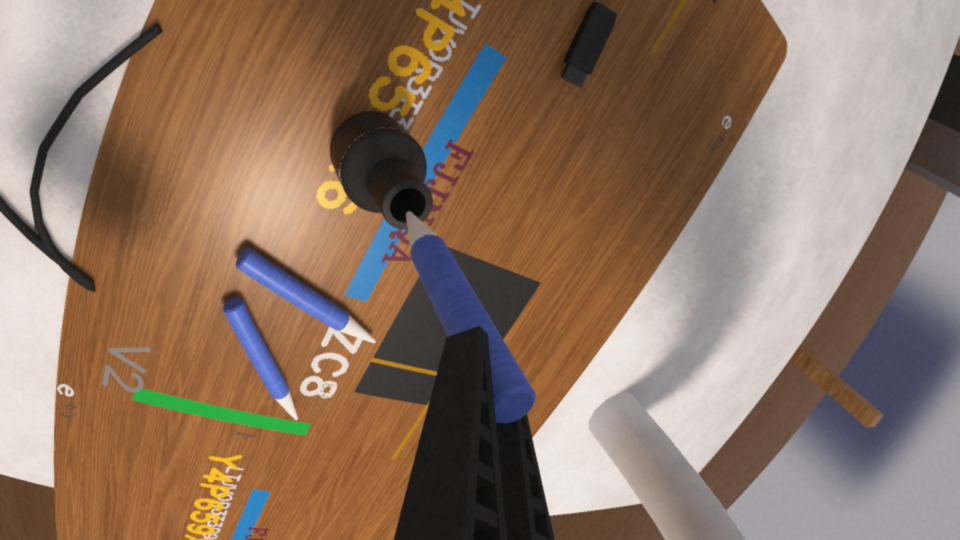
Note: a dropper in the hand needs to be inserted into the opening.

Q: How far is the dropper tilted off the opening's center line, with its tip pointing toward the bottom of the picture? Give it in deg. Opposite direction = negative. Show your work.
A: Tip at (408, 214)
50 mm back along its center line: (449, 291)
If it were straight, that would be at (457, 285)
The difference has a component of 4.2 px toward the bottom of the picture
At about 2.8 px/mm, that's 4.2 / 2.8 = 1.5 mm
Its tail end leans asin(1.5 / 50) = 2° that way, so its tip points toward the top of the picture
Answer: -2
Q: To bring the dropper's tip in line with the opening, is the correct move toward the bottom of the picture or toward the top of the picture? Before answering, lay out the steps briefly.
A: Tip at (408, 214), opening at (407, 205)
Gap along the axis ≈ 3.9 mm
Pushed straight in, it lands at (405, 209)
Its miss has a component of 3.9 px toward the bottom of the picture
Scale that way ≈ 2.39 px/mm
Offset = 3.9 / 2.39 = 1.6 mm
Answer: up
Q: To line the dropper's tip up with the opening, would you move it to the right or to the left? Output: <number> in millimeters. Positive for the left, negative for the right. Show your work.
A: Tip at (408, 214), opening at (407, 205)
Gap along the axis ≈ 3.9 mm
Pushed straight in, it lands at (405, 209)
Its miss has a component of 2.4 px to the left
Scale that way ≈ 2.58 px/mm
Offset = 2.4 / 2.58 = 0.9 mm
Answer: -0.9
